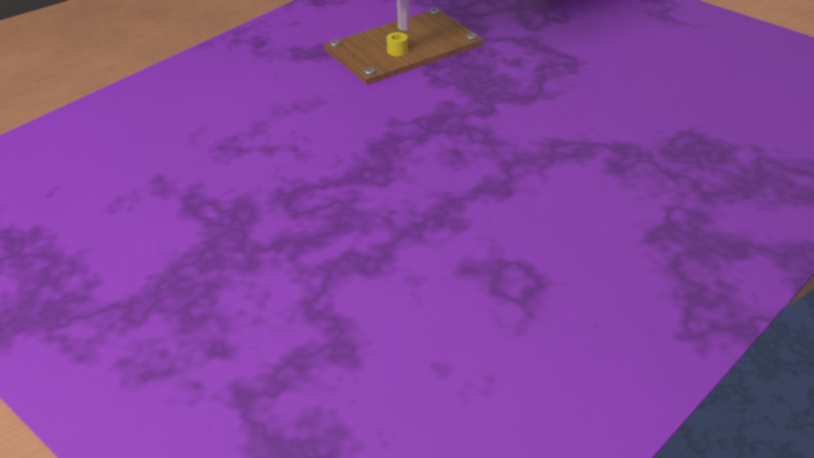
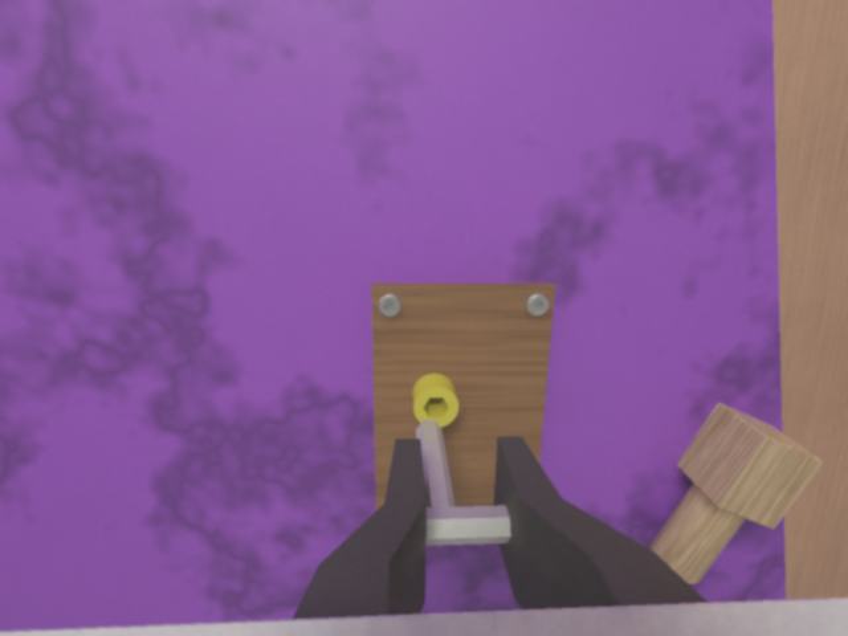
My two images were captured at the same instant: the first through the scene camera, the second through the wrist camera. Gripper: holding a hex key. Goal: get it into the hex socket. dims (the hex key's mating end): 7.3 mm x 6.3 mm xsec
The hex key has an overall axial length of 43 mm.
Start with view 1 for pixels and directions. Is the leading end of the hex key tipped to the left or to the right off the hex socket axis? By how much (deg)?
0.0°

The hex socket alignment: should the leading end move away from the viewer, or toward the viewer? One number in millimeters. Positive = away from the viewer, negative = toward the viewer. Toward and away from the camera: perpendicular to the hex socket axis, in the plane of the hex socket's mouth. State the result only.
0.3
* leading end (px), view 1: (403, 28)
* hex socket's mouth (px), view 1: (397, 37)
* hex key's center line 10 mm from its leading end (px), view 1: (403, 14)
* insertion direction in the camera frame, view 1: [0.02, 0.77, 0.64]
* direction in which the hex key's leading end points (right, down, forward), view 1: [0.02, 0.77, 0.64]
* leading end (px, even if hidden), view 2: (428, 429)
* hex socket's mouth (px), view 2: (436, 407)
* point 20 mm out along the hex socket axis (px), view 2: (442, 443)
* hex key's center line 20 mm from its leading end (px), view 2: (433, 470)
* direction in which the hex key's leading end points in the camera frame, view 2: [-0.05, -0.29, 0.96]
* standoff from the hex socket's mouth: 6.2 mm
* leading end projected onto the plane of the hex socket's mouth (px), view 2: (427, 418)
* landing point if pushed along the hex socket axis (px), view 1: (404, 37)
